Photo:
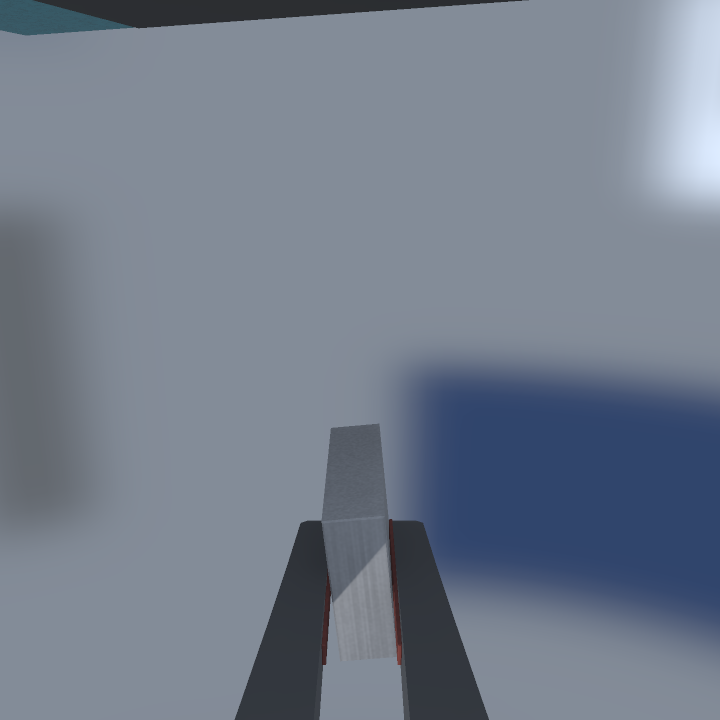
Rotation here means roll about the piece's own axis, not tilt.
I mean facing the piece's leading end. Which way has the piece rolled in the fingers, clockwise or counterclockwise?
Clockwise
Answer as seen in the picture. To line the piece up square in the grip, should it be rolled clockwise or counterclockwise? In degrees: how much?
6 degrees clockwise
